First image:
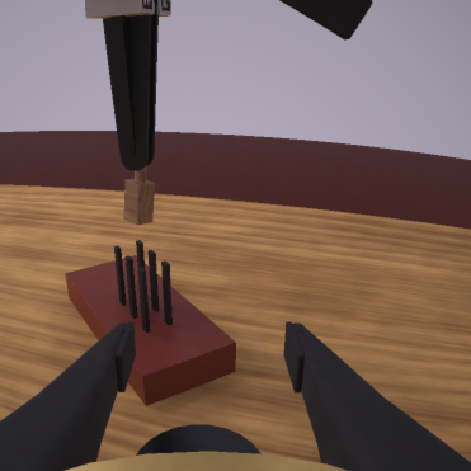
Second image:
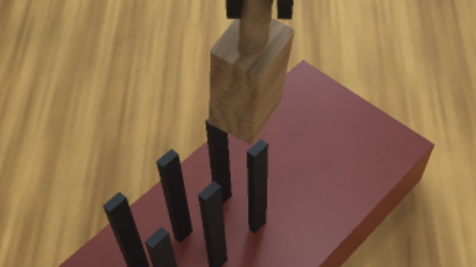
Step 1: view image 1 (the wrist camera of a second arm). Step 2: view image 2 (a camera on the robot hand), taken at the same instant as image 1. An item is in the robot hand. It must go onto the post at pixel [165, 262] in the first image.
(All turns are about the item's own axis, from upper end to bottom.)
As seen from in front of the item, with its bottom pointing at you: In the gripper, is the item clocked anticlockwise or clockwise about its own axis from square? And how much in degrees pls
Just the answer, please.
Anticlockwise, 29°
